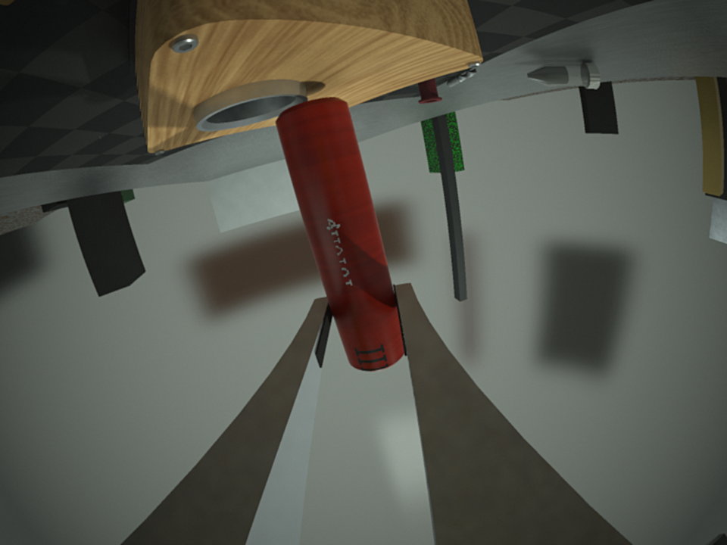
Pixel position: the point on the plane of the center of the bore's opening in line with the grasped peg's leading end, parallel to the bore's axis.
(308, 100)

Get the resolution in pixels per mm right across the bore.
3.0

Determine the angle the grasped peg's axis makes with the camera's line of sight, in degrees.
78

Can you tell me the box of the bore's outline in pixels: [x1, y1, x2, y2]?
[207, 98, 297, 128]

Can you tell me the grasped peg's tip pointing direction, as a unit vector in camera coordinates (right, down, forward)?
[-0.24, -0.90, -0.35]

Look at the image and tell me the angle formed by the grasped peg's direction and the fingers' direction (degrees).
90

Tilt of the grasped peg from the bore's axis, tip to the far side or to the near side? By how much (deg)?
1 degree to the far side

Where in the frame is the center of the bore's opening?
(252, 113)

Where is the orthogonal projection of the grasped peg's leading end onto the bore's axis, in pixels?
(253, 120)

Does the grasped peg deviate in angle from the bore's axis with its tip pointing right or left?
Left

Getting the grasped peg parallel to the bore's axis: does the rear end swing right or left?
Left

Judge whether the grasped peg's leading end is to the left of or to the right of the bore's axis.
Right

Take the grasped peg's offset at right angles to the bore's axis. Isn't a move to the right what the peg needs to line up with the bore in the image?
No
